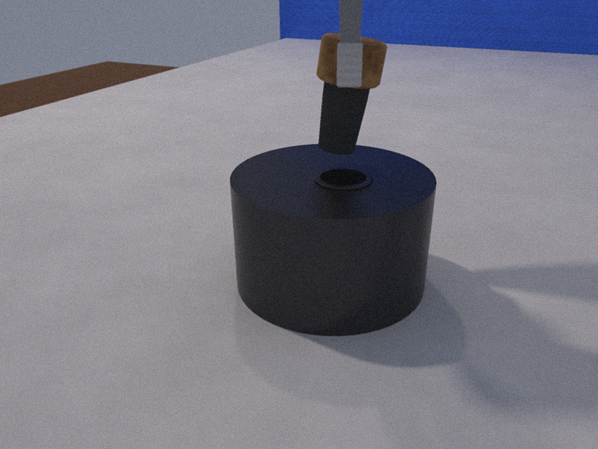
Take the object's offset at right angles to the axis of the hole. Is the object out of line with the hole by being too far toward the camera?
No
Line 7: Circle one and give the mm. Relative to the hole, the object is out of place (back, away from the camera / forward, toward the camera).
Back, away from the camera, 13.8 mm
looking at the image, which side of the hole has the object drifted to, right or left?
left
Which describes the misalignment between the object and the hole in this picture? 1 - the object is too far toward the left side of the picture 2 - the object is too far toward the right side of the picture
1
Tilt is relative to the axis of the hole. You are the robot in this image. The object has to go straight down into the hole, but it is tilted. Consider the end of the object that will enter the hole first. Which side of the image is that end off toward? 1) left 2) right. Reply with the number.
1
